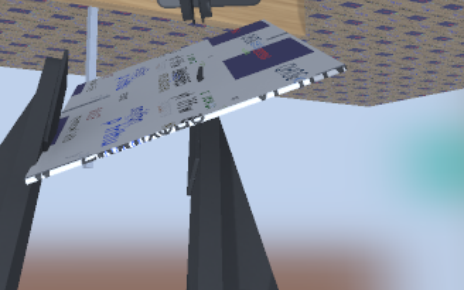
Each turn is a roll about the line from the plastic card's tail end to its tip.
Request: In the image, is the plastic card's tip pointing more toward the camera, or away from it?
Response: Away

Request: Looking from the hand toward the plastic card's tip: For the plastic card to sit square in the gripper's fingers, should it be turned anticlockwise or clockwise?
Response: Clockwise

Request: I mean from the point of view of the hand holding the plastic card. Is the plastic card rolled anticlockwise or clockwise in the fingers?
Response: Anticlockwise

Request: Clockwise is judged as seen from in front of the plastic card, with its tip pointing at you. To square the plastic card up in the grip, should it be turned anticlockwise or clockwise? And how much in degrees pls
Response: 27.3 degrees anticlockwise
